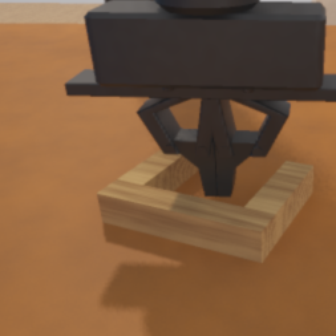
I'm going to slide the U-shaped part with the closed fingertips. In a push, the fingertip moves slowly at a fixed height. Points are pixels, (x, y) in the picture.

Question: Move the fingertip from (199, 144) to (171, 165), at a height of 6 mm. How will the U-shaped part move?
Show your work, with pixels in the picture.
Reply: In the picture, it goes mostly left.
The center of mass is at (204, 199).
The push's line passes above the center of mass.
Pushing left, above the center of mass, turns it counterclockwise.
Answer: It slides, and turns counterclockwise by about 15° (seen from above).
